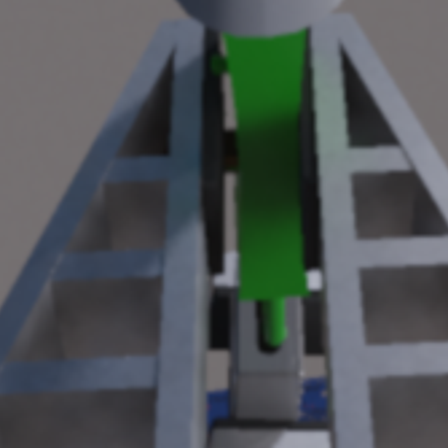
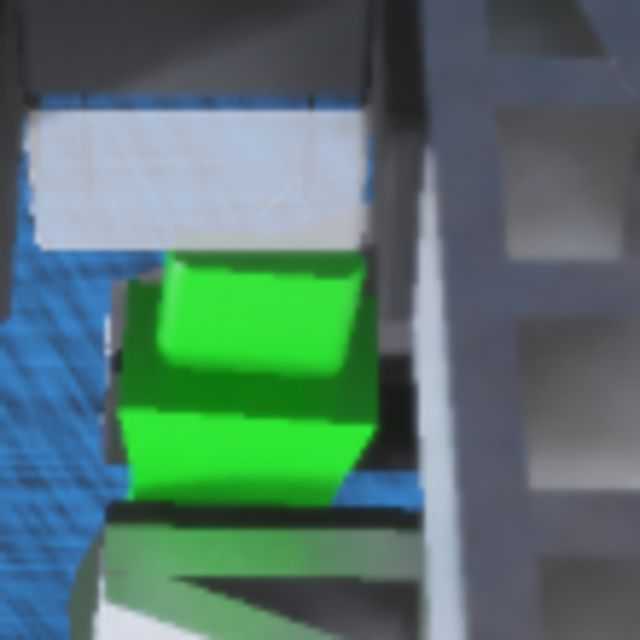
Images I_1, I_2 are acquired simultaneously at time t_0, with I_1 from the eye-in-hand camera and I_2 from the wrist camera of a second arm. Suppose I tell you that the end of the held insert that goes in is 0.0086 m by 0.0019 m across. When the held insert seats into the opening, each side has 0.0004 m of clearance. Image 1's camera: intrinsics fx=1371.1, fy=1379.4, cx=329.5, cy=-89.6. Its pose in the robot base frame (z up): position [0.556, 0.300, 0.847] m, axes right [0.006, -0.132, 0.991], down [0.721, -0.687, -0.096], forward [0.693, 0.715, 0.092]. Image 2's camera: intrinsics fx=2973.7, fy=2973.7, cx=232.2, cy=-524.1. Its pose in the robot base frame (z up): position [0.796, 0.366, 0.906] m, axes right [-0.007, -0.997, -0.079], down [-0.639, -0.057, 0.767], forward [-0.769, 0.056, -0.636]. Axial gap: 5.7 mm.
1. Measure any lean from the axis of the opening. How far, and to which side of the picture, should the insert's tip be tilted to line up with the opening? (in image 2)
4° to the left
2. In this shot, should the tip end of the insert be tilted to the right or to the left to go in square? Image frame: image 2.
It should be tilted to the left.
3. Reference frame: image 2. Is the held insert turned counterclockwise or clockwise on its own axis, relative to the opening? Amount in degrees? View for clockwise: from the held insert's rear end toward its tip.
Counterclockwise, 2°
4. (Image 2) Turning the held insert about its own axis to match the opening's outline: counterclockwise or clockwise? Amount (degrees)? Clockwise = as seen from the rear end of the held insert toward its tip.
Clockwise, 2°
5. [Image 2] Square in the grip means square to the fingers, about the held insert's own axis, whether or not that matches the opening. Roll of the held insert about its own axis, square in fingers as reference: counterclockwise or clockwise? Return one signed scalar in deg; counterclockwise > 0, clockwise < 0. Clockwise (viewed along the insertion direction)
+2
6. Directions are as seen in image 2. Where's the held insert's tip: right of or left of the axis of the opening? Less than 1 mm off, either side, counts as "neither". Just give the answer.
Right
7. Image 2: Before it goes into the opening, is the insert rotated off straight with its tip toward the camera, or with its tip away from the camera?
It's rotated with its tip toward the camera.
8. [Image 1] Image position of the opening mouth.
(268, 311)
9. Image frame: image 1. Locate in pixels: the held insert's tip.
(273, 307)
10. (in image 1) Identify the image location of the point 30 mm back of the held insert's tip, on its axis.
(264, 92)
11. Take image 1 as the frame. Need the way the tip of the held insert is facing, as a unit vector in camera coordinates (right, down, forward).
[0.00, 0.77, 0.64]
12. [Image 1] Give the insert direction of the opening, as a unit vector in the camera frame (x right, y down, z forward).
[-0.08, 0.73, 0.68]
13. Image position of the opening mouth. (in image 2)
(199, 183)
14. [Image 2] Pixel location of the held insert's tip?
(266, 255)
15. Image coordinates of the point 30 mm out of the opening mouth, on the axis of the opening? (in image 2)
(204, 506)
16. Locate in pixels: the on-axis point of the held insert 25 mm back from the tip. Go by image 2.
(229, 480)
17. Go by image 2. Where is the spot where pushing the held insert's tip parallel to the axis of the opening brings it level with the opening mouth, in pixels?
(267, 185)
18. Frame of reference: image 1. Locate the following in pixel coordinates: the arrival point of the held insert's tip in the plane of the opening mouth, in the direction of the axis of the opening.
(270, 338)
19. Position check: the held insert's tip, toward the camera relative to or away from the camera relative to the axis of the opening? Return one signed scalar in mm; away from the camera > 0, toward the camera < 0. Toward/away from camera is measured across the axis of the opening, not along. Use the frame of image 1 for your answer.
-2.8
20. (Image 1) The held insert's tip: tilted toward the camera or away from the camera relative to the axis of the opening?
Toward
